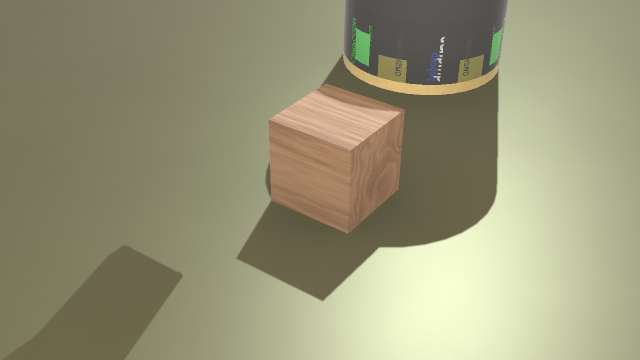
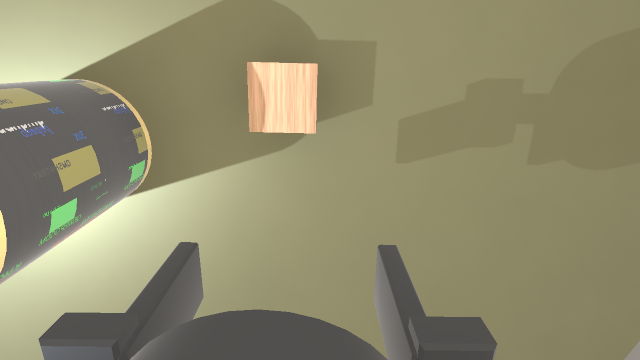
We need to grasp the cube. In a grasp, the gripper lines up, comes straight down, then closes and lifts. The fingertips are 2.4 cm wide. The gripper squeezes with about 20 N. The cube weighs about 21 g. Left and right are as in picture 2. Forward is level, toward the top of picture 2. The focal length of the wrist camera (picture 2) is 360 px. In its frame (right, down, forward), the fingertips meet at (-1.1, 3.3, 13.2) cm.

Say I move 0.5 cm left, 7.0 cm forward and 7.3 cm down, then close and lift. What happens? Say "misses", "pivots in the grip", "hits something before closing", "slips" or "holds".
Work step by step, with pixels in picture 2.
Open fingertips: (224, 65) and (350, 67)
Their height above the table: 2.1 cm
Way in: clear.
The fingers overlap it by 1.2 cm from their tips.
Width at the pads: 3.2 cm
Once gripped, the pads press on it head-on.
Weight: about 21 g
Center of mass: (285, 95), 1.2 cm horizontally from the middle of where it's gripped
The pads can hold that.
Answer: holds

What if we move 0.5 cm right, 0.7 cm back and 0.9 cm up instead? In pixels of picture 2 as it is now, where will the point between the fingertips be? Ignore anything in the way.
(303, 299)

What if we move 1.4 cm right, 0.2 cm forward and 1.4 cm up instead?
(326, 288)
